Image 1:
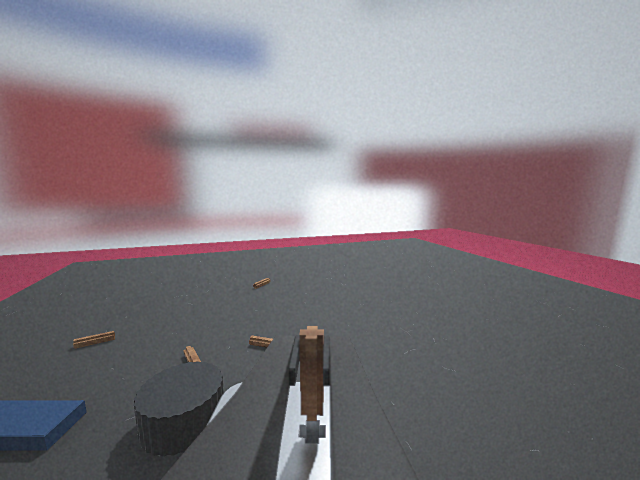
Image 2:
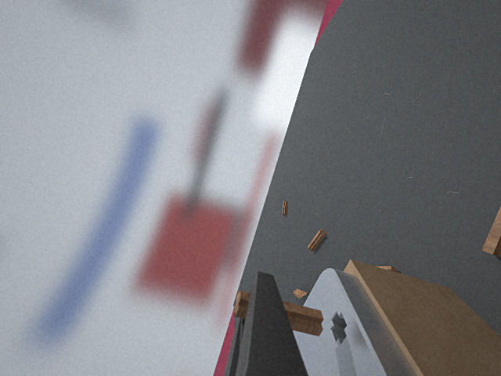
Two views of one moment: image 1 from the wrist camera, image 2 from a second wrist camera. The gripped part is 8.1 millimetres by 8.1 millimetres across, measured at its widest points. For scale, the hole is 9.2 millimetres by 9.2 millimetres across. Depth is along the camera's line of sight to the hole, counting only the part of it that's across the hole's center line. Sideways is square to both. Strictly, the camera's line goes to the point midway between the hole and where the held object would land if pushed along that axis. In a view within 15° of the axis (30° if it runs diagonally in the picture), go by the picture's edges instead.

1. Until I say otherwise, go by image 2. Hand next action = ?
It's lined up and straight, so slide it straight in.
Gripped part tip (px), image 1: (312, 411)
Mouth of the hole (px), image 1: (312, 431)
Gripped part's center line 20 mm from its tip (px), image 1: (312, 361)
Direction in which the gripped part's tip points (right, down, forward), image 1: [0.00, 0.98, 0.19]
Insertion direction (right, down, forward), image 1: [-0.01, 0.98, 0.19]
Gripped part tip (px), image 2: (317, 322)
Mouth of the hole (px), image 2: (338, 327)
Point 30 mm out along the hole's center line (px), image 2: (262, 308)
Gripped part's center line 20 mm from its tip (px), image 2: (266, 309)
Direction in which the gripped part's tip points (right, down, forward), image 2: [0.95, 0.29, 0.11]
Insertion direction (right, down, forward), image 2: [0.95, 0.30, 0.11]
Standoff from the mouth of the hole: 0.008 m
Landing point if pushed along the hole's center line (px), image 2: (338, 327)
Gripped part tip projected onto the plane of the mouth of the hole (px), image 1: (312, 431)
